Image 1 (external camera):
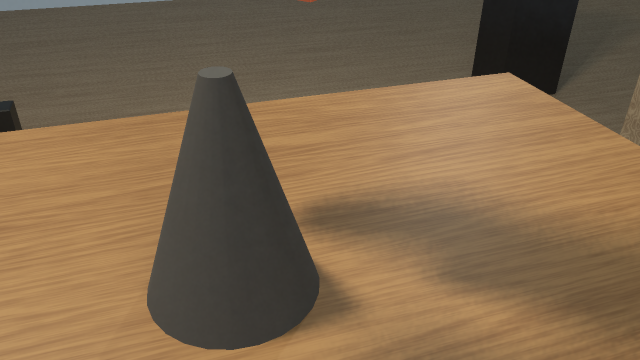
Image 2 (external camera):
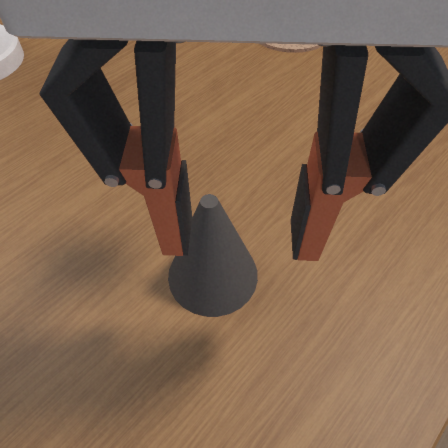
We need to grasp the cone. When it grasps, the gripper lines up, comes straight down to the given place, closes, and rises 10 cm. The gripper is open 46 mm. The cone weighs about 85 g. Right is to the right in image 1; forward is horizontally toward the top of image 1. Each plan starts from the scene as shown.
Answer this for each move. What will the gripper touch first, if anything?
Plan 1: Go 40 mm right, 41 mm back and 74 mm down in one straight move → The cone
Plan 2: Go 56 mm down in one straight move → Nothing
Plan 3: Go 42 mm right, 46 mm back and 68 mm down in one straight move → The cone
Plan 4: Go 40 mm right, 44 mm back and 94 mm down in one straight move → The cone
